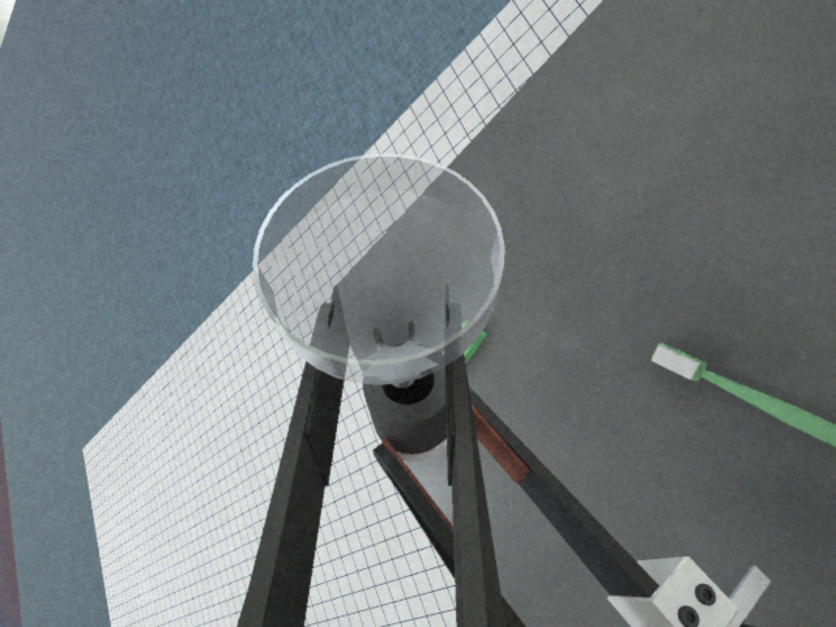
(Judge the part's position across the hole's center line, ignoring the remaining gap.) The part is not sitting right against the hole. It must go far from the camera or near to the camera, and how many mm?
Near to the camera, by 1.7 mm.
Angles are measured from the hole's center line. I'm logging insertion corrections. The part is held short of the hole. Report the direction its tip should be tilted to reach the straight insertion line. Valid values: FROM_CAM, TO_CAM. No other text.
TO_CAM
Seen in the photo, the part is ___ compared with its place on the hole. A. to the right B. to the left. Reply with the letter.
B
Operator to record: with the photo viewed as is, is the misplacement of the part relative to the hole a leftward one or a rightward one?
Leftward
